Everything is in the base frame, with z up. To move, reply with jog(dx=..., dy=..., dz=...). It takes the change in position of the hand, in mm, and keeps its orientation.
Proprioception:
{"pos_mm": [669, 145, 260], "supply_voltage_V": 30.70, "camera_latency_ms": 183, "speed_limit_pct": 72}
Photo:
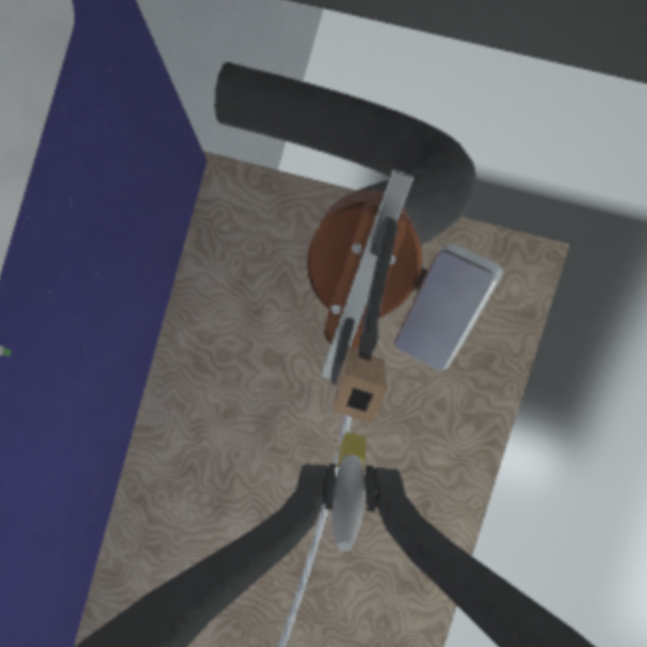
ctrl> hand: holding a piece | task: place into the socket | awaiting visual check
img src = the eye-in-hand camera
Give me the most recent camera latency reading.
183 ms

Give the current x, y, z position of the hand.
[669, 145, 260]
